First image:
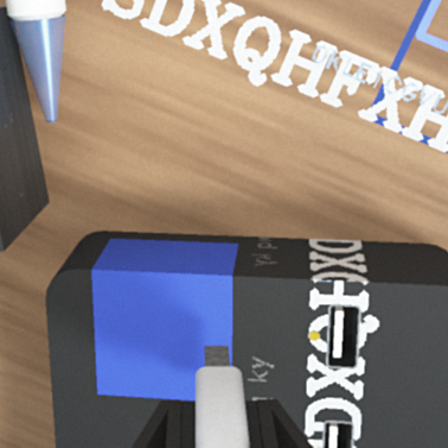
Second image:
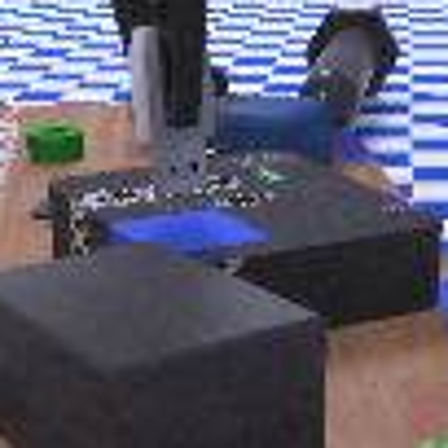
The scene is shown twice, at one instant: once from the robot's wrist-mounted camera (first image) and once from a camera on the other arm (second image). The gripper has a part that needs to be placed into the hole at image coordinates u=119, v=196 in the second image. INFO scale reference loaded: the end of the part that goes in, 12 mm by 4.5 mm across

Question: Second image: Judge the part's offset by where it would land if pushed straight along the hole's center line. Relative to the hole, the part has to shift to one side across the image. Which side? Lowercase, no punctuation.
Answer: left

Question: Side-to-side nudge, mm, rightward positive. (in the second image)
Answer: -14.7 mm

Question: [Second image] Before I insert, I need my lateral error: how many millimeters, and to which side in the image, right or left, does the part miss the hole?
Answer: 14.7 mm, right

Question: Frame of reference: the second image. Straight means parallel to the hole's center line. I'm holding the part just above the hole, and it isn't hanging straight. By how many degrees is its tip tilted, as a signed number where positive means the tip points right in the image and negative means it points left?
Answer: 4°

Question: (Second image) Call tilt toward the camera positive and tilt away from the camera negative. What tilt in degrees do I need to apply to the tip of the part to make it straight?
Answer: -6°

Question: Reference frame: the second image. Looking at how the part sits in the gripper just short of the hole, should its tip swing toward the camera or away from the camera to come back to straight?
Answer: Its tip should swing 6° away from the camera.

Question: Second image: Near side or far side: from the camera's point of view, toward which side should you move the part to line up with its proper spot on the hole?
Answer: Far side

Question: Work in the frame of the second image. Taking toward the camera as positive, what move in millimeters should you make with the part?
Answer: -19.2 mm
